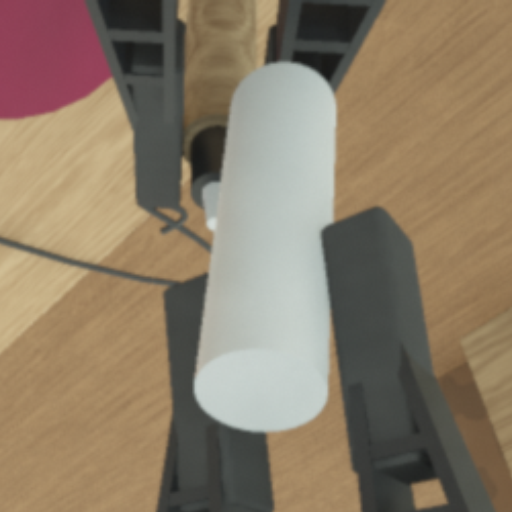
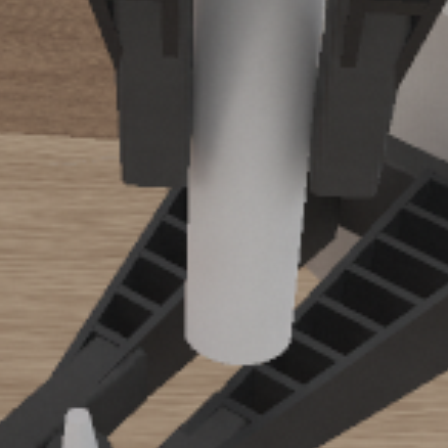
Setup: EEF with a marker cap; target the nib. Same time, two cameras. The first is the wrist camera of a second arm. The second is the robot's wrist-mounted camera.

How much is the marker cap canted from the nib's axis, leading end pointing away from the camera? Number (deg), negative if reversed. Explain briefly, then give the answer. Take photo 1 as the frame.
If it were straight, the marker cap would be seen about 40° from end-on
It's seen about 35° from end-on
Its tail end leans 40 - 35 = 5° closer to the camera, so its leading end points farther from the camera
Final answer: 5
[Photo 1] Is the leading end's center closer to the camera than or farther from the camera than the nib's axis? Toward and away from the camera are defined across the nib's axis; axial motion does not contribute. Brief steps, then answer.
Photo 1: leading end at [283, 110], nib at [216, 224]
Photo 2: leading end at [237, 334], nib at [78, 415]
Let g be the gap along the axis, d the offset away from photo 1's camera, and s the offset to the right in photo 1
s ≈ 9.1 mm
In photo 1 it looks -14.0 mm out along the axis: 0.73 g + 0.69 d - 0.03 s = -14.0
In photo 2 it looks 9.4 mm out along the axis: 0.7 g - 0.56 d - 0.43 s = 9.4
Solving: g = 1.7 mm, d = -21.7 mm
Final answer: Closer
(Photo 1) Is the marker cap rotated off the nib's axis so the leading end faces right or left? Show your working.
Leading end at [283, 110]
30 mm back along its center line: [269, 282]
If it were straight, that would be at [286, 299]
The difference has a component of 18.3 px left
At about 9.09 px/mm, that's 18.3 / 9.09 = 2.0 mm
Its tail end leans asin(2.0 / 30) = 4° that way, so its leading end points right
Final answer: Right
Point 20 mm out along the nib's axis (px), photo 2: [71, 281]
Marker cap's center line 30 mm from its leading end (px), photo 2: [252, 101]
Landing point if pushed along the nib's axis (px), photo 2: [237, 344]
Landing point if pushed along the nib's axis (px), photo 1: [282, 101]
